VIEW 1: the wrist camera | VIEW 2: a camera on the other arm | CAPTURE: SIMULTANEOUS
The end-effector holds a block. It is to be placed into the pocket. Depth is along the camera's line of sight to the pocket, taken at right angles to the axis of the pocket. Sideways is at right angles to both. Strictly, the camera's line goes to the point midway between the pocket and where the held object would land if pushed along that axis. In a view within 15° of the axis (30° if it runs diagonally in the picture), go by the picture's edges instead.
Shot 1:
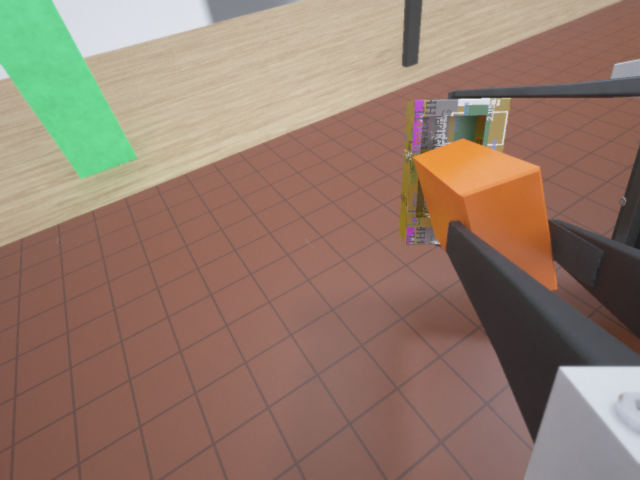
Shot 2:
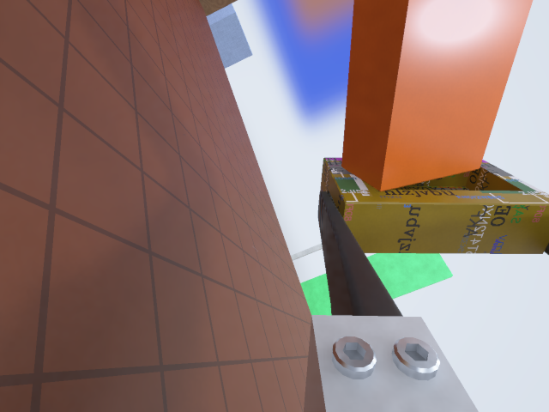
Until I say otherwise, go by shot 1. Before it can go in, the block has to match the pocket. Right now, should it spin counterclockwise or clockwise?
clockwise

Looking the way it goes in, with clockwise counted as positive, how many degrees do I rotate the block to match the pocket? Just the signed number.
+20

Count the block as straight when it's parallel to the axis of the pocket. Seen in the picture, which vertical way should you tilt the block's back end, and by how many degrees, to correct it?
Up, 2°

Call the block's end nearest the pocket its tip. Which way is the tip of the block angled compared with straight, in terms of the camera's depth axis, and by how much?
Toward the camera, 3°

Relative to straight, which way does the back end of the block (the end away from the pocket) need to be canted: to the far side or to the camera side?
Camera side

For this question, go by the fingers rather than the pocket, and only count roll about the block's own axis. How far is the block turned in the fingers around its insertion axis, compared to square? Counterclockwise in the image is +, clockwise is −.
20°

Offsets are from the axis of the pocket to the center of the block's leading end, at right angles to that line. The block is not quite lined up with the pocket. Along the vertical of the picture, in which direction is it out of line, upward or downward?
Downward

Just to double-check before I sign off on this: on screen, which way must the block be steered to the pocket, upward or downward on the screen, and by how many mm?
Upward, 9 mm
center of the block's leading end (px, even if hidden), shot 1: (448, 190)
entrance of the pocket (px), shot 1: (449, 169)
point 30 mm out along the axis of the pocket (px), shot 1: (468, 179)
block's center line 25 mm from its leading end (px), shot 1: (464, 204)
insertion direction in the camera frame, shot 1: [0.05, -0.34, 0.94]
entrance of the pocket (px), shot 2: (432, 174)
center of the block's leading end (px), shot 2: (408, 169)
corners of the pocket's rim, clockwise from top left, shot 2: (359, 161), (473, 162), (523, 190), (381, 189)
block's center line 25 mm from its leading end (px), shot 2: (420, 107)
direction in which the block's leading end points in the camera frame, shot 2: [0.04, 0.87, 0.49]
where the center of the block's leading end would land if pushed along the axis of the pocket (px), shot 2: (407, 174)
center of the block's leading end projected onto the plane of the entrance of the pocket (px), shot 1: (446, 189)
